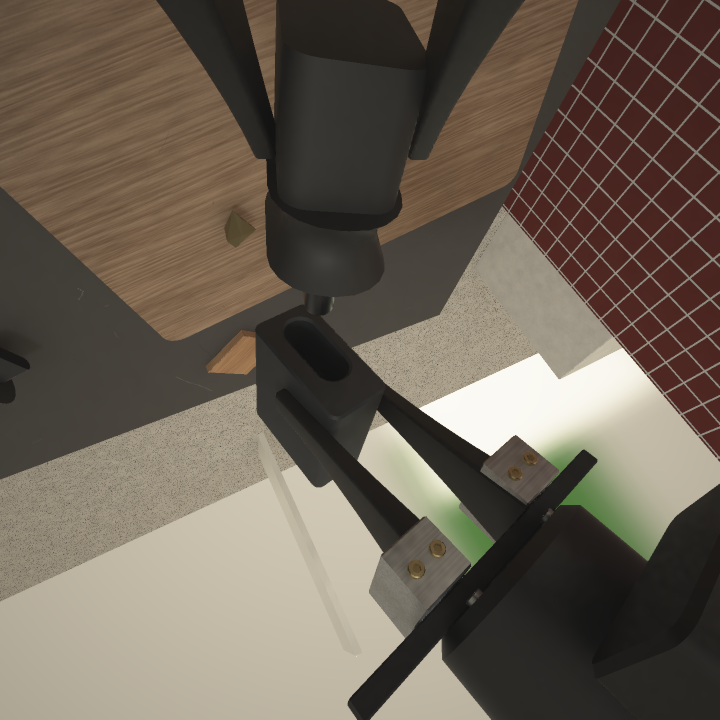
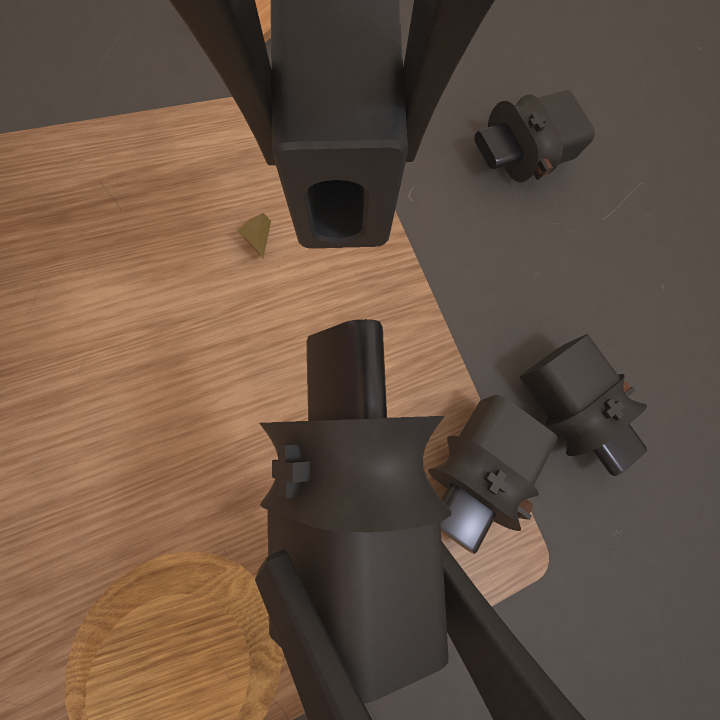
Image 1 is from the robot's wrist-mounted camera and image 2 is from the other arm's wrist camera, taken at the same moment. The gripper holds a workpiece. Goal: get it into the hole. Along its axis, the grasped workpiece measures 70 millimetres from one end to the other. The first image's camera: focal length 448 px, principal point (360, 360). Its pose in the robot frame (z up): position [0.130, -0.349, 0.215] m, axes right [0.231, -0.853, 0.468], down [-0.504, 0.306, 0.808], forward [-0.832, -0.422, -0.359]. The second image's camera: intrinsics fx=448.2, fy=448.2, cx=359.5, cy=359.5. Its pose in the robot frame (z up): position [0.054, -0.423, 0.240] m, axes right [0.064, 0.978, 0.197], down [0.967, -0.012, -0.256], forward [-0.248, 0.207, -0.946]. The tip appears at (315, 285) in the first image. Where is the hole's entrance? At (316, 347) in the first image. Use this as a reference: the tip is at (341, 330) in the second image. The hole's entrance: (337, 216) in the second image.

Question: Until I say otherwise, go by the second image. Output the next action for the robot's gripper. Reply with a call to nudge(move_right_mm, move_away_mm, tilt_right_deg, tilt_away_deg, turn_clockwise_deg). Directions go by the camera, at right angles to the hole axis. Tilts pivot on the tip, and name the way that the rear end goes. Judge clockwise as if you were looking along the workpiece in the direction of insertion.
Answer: nudge(-0.1, -4.5, 0, 0, -32)

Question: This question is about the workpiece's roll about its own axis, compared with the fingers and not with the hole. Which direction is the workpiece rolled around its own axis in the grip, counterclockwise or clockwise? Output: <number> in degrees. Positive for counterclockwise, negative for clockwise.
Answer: +7

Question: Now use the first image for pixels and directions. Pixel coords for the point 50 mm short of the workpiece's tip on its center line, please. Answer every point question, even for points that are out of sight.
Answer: (336, 126)

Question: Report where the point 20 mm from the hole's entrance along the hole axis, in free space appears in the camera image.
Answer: (322, 309)

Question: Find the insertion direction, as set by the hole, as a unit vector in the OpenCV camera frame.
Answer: [-0.17, 0.60, 0.78]

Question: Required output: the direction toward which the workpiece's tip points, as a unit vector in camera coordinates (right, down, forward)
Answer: [-0.17, 0.60, 0.78]

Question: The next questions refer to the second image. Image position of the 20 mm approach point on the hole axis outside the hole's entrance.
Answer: (340, 297)

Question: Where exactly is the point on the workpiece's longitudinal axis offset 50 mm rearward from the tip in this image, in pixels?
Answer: (349, 547)

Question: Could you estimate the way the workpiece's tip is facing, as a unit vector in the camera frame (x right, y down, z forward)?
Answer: [-0.04, -0.99, 0.13]

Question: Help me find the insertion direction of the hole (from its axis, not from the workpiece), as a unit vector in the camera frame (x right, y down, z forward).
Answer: [-0.04, -0.99, 0.13]

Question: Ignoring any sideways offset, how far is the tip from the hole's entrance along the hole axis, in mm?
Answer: 26.9 mm

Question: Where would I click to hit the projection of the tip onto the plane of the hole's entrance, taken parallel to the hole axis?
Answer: (338, 224)

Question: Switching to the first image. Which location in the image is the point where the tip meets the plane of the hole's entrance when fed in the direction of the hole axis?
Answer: (308, 339)
